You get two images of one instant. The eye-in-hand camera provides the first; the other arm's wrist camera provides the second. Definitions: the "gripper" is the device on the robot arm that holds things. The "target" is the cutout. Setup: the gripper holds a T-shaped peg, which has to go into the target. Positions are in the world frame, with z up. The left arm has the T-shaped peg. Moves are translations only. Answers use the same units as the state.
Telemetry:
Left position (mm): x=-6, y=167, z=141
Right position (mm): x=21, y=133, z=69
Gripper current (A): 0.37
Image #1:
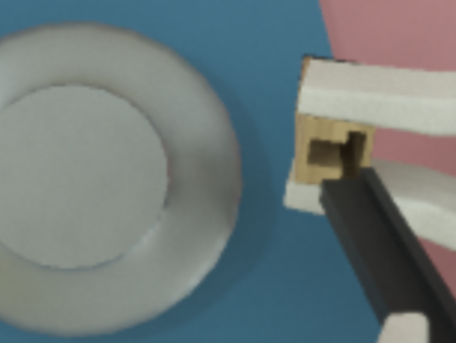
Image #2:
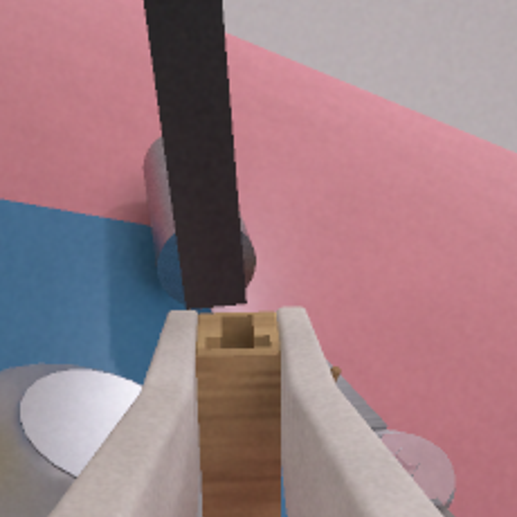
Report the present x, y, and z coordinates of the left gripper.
x=-6, y=167, z=141
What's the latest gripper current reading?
0.37 A
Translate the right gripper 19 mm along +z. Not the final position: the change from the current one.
x=0, y=0, z=19
